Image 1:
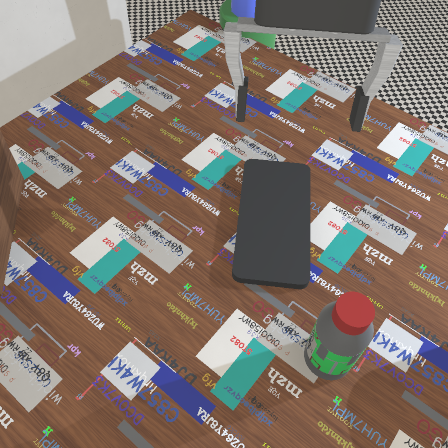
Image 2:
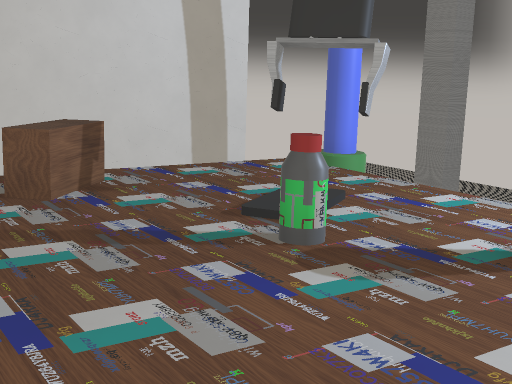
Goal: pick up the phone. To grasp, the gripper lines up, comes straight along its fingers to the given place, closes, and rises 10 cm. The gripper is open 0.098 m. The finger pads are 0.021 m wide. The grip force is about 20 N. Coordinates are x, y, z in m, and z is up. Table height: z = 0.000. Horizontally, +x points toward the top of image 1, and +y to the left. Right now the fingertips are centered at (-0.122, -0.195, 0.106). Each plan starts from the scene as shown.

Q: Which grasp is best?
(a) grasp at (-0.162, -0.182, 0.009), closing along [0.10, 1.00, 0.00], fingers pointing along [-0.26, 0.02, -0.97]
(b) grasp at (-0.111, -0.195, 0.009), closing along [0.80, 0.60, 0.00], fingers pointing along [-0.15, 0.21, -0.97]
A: (a)

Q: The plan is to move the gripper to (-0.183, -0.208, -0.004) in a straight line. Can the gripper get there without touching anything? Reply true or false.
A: false

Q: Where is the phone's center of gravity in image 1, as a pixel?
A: (274, 218)
